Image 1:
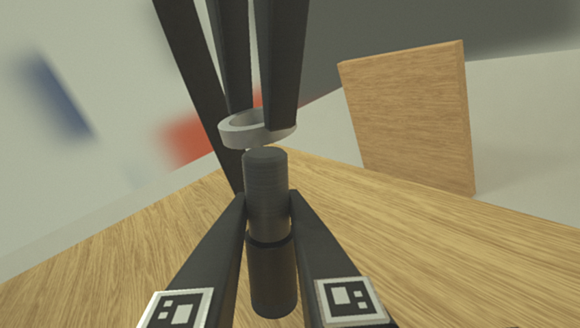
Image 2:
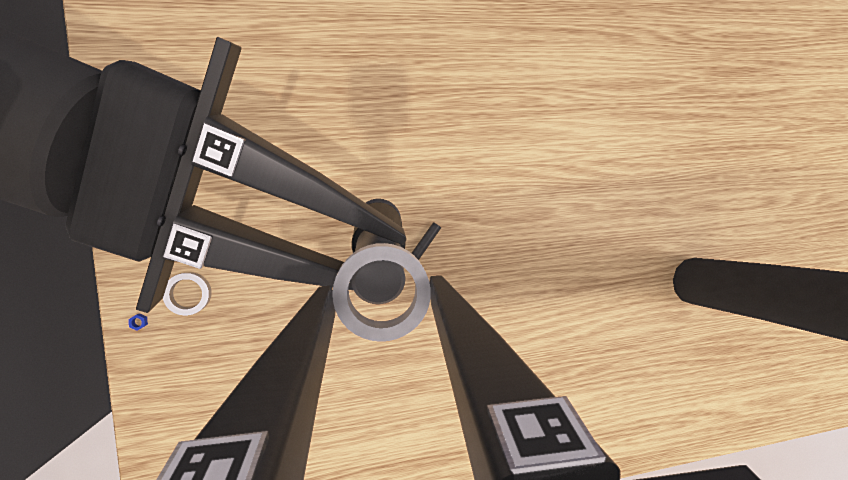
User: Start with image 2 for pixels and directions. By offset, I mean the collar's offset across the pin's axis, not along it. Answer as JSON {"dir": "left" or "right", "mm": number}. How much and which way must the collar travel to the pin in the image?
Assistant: {"dir": "left", "mm": 2}
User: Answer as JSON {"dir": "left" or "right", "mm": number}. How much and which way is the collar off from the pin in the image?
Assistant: {"dir": "right", "mm": 2}
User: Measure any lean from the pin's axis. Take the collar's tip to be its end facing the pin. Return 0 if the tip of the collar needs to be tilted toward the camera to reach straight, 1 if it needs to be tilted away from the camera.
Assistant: 0
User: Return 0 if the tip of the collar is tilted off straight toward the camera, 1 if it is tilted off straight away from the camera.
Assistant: 1
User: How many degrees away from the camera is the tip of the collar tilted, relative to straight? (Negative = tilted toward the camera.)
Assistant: 11°
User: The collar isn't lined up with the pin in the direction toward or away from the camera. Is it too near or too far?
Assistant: Too near
